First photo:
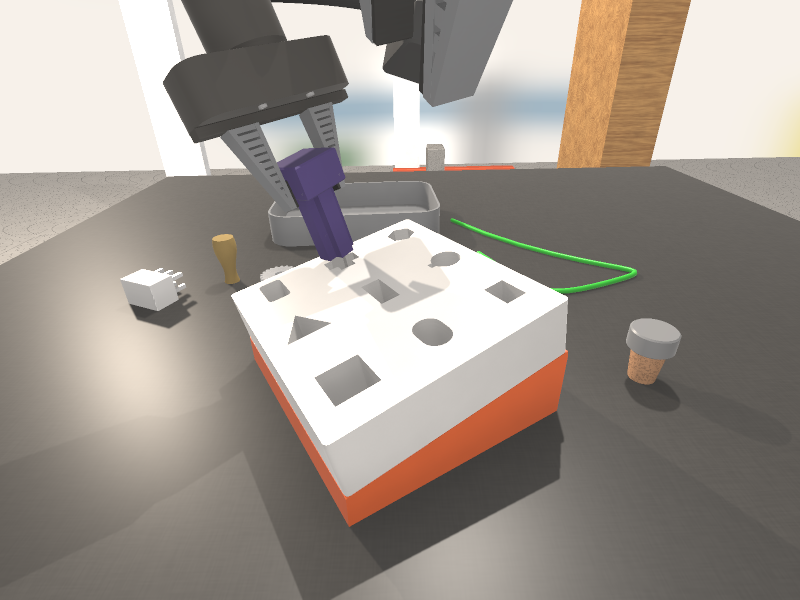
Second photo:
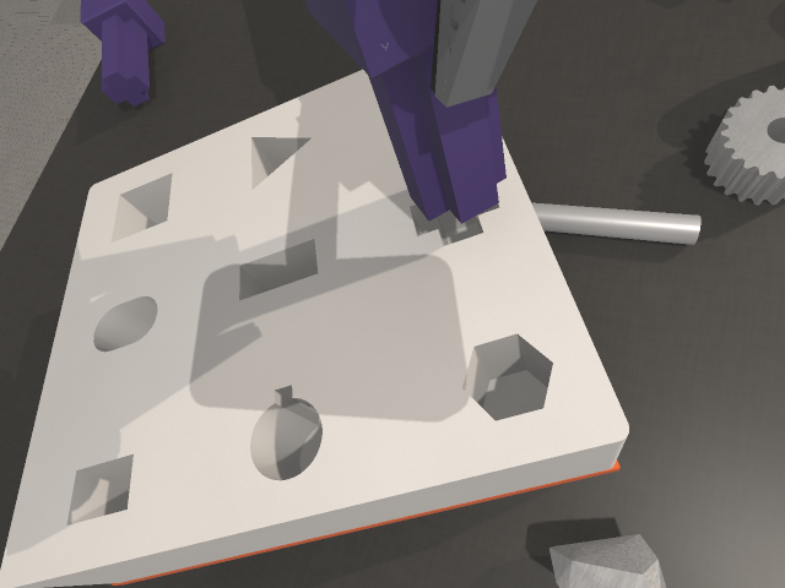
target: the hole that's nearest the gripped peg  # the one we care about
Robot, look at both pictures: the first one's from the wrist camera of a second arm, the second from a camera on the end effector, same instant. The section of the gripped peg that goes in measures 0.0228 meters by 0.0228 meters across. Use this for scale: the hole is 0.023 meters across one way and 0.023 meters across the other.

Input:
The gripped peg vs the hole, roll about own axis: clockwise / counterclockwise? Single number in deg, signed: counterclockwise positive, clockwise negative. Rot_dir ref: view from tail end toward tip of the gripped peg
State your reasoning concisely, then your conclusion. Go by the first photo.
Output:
Across its tip, its midline runs from (325, 260) to (348, 243)
Matched to the hole, that would run from (323, 259) to (351, 244)
So it's rolled about 17° counterclockwise
Answer: 17
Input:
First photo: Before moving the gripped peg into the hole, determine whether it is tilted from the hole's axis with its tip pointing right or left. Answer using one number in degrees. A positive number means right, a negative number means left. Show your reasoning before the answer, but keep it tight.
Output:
Tip at (337, 251)
50 mm back along its center line: (310, 183)
If it were straight, that would be at (317, 182)
The difference has a component of 7.6 px left
At about 1.6 px/mm, that's 7.6 / 1.6 = 4.7 mm
Its tail end leans asin(4.7 / 50) = 5° that way, so its tip points right
Answer: 5
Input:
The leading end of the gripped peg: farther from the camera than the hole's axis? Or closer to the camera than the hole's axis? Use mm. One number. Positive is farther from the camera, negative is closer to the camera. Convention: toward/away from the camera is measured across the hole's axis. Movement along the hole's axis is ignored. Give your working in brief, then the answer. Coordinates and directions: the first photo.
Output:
The first photo: tip at (337, 251), hole at (341, 260)
The second photo: tip at (457, 188), hole at (453, 207)
Let g be the gap along the axis, d the offset away from the first photo's camera, and s the offset to the right in the first photo
s ≈ -1.0 mm
In the first photo it looks 6.9 mm out along the axis: 0.89 g + 0.46 d = 6.9
In the second photo it looks 2.7 mm across the axis (right is positive): 0.94 d - 0.34 s = 2.7
Solving: g = 6.5 mm, d = 2.5 mm
Answer: 2.5
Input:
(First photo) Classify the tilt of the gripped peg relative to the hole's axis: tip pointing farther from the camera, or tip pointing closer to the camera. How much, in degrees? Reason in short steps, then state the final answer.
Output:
If it were straight, the gripped peg would be seen about 64° from end-on
It's seen about 66° from end-on
Its tail end leans 66 - 64 = 2° farther from the camera, so its tip points closer to the camera
Answer: closer, 2°
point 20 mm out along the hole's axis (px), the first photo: (334, 235)
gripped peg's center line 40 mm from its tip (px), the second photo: (423, 40)
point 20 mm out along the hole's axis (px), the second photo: (435, 155)
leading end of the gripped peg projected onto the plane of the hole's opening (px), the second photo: (462, 203)
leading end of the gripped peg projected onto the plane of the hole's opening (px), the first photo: (339, 259)
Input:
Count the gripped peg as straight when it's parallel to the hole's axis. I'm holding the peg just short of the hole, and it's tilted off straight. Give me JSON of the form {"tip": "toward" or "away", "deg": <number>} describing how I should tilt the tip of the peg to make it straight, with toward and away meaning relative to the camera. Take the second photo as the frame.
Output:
{"tip": "away", "deg": 5}
